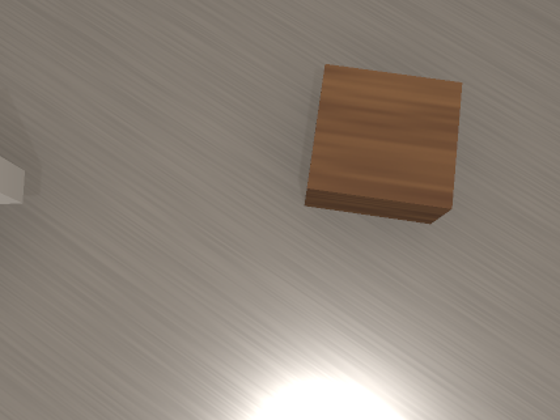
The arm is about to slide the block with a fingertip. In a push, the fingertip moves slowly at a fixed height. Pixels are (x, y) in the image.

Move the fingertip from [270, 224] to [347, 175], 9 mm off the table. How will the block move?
It slides along with almost no turn.
